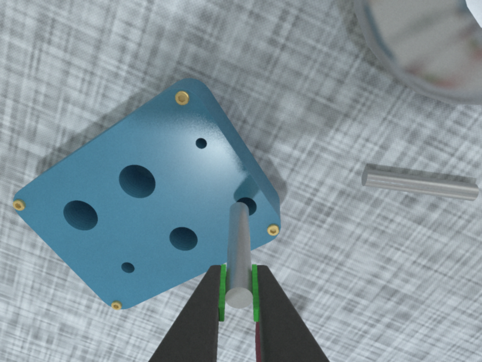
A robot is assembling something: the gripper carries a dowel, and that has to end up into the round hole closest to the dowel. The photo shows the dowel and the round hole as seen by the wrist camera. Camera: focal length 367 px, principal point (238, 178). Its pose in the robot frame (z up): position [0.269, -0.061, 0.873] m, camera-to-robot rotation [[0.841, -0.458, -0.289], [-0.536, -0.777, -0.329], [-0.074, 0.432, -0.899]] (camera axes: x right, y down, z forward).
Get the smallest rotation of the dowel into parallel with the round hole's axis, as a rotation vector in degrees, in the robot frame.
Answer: [-2, -4, 0]

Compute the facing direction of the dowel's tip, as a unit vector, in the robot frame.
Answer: [-0.06, 0.04, -1.00]

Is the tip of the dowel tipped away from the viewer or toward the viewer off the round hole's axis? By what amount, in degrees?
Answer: 1 degree away

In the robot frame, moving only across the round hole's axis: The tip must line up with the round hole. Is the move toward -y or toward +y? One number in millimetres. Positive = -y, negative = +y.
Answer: 4

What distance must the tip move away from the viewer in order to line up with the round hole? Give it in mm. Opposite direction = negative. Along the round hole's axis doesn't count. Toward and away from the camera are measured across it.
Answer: 3

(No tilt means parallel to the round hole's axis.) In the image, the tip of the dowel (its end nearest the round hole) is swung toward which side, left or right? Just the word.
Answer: left

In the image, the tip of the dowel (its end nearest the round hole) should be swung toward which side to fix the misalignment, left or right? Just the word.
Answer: right

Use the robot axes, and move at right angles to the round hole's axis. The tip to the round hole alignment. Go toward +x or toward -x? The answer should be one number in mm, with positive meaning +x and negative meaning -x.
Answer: 1
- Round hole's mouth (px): (245, 206)
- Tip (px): (238, 210)
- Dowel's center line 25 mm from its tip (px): (238, 245)
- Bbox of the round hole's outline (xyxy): [235, 197, 256, 216]
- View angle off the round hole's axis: 30 degrees
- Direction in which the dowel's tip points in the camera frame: [0.00, -0.43, 0.90]
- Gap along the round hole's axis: 8 mm
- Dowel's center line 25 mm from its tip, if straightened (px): (233, 245)
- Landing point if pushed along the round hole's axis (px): (240, 201)
